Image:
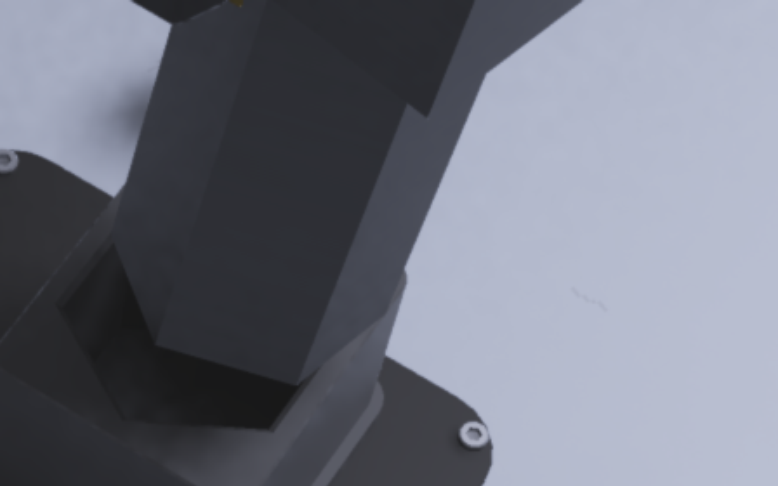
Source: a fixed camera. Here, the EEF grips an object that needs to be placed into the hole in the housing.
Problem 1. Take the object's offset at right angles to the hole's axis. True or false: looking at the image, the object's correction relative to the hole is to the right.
False

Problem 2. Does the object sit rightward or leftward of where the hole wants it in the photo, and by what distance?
Rightward, 5 mm

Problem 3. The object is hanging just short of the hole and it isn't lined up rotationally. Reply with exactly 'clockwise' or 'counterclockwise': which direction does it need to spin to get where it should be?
counterclockwise

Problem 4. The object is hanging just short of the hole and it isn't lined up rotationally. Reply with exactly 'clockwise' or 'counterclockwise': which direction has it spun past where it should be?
clockwise

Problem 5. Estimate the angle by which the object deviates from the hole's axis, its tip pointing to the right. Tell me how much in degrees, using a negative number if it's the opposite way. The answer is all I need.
-5

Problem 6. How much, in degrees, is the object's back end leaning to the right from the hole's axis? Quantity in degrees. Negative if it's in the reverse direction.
5

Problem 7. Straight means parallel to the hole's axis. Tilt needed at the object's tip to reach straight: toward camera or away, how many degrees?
Away, 10°

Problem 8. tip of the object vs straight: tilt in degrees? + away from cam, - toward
-10°

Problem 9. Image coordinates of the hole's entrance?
(202, 315)

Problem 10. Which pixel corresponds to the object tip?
(248, 274)

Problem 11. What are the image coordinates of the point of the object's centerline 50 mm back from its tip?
(336, 24)

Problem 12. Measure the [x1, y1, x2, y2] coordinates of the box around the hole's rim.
[70, 209, 333, 425]

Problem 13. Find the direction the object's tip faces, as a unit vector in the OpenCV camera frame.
[-0.17, 0.58, 0.80]

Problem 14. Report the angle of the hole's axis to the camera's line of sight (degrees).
32°

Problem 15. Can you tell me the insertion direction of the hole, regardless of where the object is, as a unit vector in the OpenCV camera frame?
[-0.05, 0.46, 0.89]

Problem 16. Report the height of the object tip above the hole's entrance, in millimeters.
14 mm

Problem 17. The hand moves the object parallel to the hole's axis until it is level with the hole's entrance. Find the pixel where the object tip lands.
(237, 323)
